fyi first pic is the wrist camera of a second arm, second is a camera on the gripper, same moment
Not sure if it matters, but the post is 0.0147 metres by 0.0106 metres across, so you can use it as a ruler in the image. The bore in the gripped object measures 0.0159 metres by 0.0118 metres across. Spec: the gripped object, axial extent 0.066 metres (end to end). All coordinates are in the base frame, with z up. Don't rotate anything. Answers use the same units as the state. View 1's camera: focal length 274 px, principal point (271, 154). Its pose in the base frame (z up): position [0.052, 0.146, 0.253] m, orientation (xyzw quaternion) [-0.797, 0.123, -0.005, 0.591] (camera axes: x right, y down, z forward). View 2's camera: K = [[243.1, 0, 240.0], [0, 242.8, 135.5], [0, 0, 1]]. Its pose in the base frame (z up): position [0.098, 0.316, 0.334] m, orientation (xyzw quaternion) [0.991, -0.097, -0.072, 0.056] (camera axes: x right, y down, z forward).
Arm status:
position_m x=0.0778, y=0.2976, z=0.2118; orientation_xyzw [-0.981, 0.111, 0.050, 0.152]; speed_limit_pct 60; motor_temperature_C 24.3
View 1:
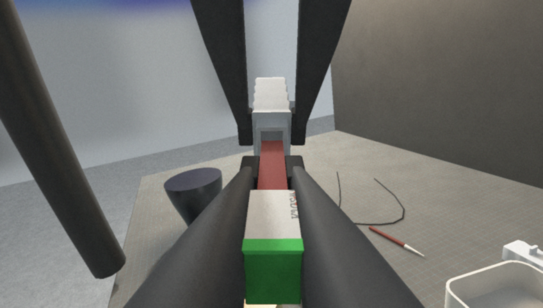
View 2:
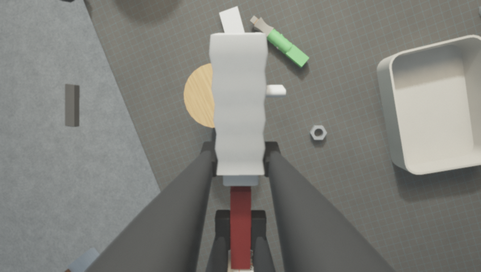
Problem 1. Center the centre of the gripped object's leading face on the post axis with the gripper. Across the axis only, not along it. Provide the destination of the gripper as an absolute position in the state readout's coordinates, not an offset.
x=0.0776, y=0.2979, z=0.2096
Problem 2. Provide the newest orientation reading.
[-0.981, 0.111, 0.050, 0.152]
